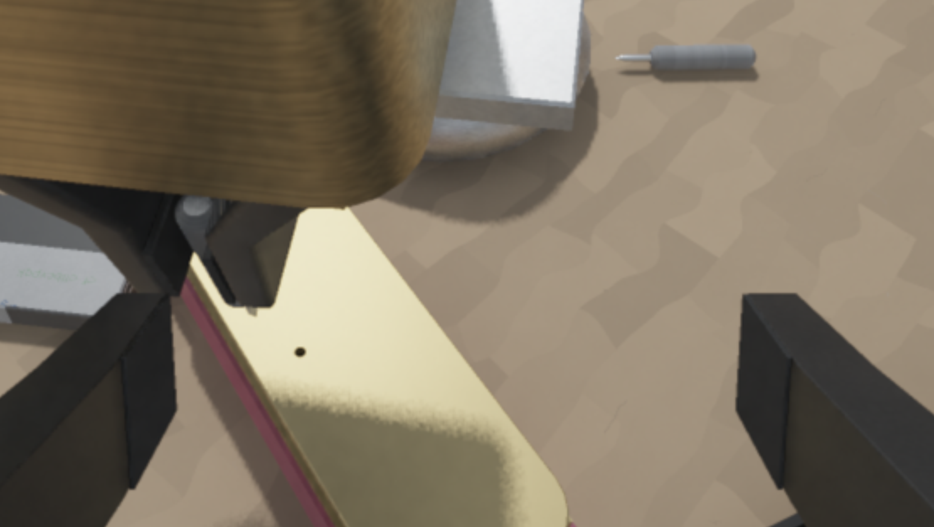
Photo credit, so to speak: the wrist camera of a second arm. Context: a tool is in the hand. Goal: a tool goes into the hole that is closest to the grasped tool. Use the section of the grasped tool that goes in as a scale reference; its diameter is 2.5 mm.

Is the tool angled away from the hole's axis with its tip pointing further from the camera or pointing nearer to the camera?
further
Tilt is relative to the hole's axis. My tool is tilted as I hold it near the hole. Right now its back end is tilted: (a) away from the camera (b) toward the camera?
b
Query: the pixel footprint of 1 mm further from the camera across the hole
3.8
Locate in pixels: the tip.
(256, 316)
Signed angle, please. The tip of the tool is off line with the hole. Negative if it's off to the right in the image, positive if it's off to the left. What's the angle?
-7.8°
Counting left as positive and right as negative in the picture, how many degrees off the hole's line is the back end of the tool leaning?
7.8°
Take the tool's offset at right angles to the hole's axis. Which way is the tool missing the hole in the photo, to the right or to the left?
It's missing it to the left.
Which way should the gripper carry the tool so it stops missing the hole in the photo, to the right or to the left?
It should carry it to the right.
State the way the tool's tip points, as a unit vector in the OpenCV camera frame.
[0.04, 0.59, 0.80]
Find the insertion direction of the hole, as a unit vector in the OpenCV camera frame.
[-0.06, 0.72, 0.69]
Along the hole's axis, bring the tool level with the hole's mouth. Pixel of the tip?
(262, 359)
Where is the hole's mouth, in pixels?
(300, 352)
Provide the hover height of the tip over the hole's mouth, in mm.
18
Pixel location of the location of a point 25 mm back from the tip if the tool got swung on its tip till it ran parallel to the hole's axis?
(245, 248)
